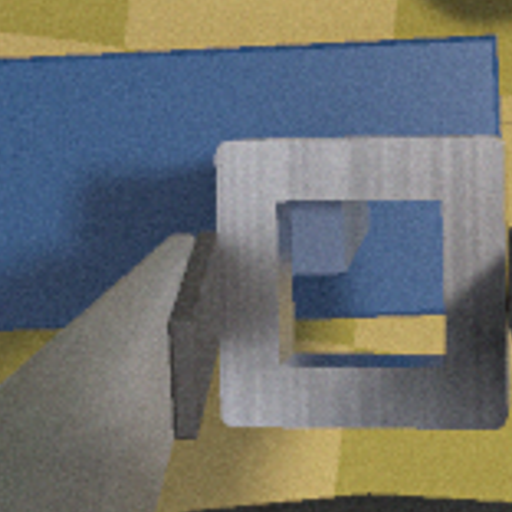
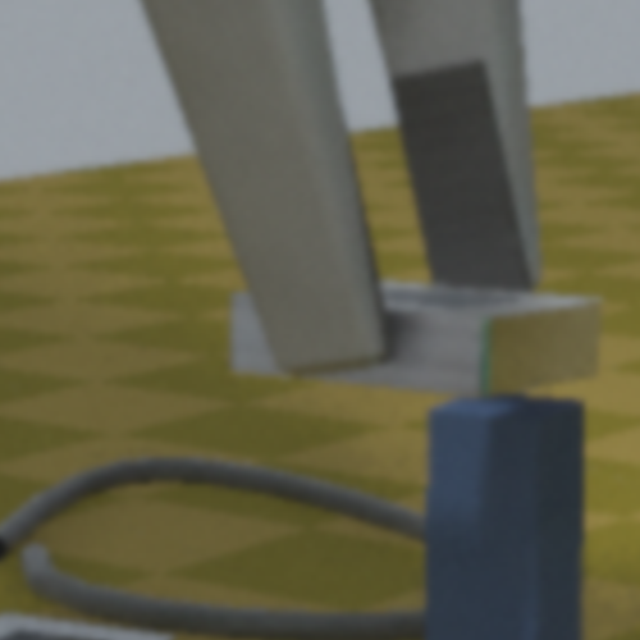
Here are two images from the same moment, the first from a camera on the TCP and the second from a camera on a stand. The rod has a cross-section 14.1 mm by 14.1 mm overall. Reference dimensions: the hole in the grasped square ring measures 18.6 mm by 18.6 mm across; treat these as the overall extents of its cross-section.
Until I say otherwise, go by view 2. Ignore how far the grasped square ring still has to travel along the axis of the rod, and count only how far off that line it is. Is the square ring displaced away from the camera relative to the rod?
No
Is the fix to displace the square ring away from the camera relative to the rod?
Yes
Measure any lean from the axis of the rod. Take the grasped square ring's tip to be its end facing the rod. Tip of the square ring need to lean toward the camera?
No
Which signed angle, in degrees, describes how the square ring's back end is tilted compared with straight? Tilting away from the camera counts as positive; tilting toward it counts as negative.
+4°
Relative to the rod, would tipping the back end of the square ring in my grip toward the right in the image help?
No
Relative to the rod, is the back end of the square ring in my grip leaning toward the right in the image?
Yes
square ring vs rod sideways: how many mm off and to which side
10.5 mm, left
